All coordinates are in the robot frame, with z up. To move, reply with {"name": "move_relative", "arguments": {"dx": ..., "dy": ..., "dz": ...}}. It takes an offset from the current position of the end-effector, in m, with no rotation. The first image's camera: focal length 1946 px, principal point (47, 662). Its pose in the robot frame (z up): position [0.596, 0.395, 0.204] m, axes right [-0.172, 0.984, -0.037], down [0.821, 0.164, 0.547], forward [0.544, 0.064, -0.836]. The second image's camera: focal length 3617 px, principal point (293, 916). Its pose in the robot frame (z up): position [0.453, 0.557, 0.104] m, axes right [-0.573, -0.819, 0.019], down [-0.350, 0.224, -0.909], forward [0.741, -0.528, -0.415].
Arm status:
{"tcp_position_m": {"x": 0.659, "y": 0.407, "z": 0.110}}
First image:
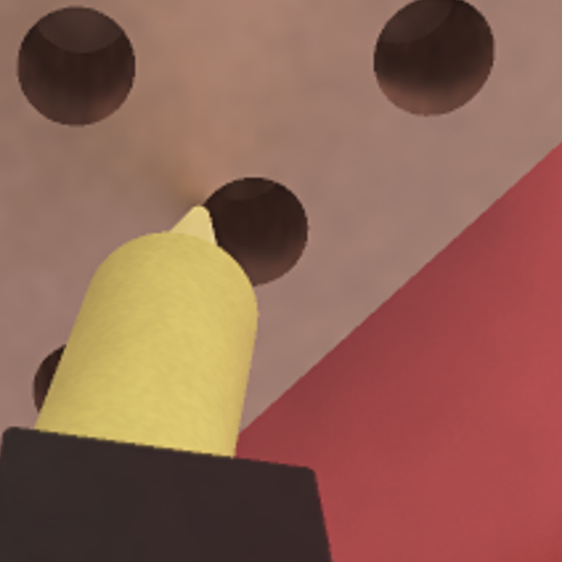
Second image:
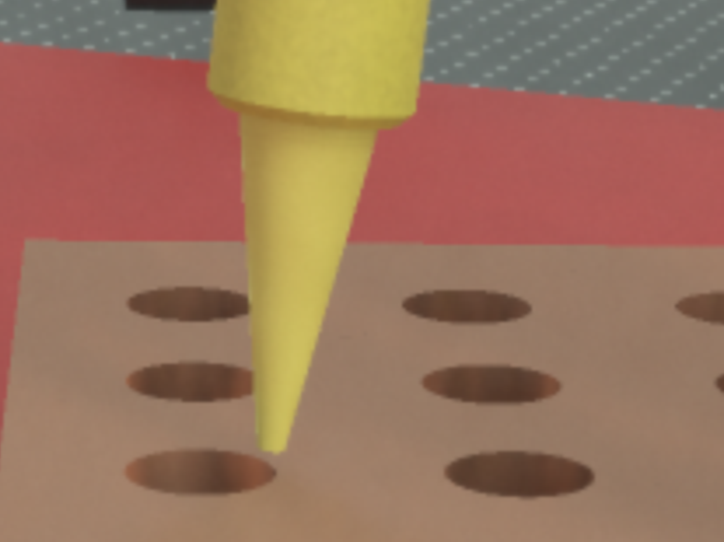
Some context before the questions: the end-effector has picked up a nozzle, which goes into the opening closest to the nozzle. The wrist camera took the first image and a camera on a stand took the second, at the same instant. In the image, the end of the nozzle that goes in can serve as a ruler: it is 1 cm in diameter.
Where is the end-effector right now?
{"x": 0.659, "y": 0.407, "z": 0.110}

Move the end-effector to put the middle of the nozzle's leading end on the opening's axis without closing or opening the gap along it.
{"name": "move_relative", "arguments": {"dx": 0.001, "dy": 0.005, "dz": 0.000}}
